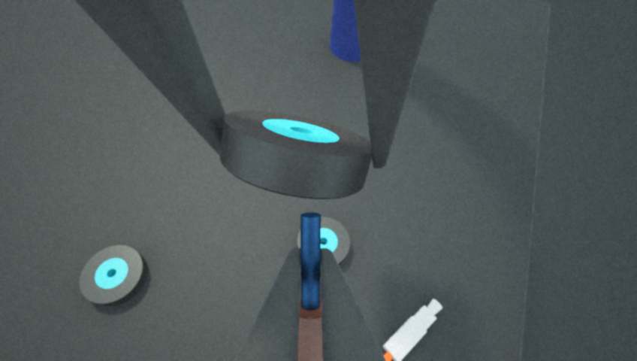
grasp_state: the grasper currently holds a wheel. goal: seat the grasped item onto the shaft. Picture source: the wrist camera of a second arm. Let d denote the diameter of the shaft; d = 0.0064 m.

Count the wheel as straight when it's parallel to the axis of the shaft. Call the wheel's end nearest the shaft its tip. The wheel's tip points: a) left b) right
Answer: a
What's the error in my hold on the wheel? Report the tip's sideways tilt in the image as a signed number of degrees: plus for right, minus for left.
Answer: -11°
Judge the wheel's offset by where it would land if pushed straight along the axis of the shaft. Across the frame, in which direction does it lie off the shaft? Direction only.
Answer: left
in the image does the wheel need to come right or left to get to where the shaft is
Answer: right
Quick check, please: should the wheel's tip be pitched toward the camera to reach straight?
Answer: Yes
